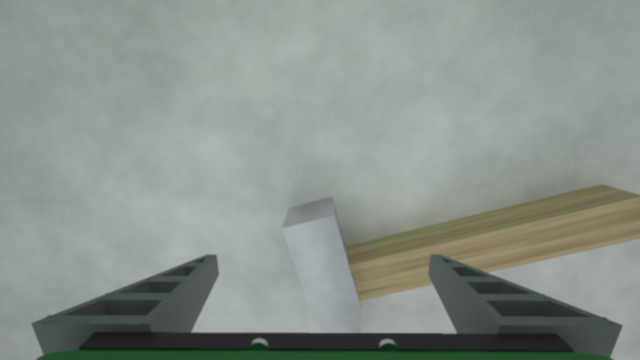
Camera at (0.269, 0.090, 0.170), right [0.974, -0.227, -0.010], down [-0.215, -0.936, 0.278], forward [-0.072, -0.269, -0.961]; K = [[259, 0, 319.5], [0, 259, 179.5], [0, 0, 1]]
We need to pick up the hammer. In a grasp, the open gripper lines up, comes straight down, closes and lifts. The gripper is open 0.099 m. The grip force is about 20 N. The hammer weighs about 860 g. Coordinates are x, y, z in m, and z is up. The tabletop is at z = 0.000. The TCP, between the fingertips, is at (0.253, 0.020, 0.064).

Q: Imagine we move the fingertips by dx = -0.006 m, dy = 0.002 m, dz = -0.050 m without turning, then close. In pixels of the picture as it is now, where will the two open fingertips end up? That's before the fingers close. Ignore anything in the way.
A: (237, 218) and (389, 218)

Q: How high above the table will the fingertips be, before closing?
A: 0.014 m

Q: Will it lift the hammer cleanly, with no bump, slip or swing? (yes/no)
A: no
